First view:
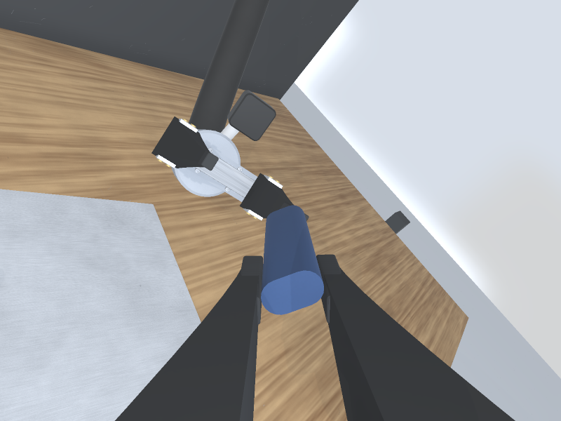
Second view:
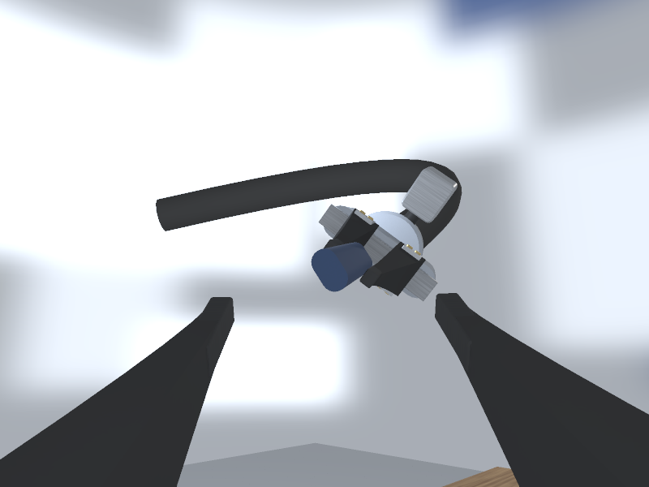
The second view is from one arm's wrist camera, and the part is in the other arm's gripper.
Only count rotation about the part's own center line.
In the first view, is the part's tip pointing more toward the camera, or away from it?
away

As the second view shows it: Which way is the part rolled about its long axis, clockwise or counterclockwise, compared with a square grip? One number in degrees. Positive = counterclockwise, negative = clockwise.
-21

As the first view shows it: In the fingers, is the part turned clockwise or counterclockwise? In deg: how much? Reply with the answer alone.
counterclockwise, 21 degrees
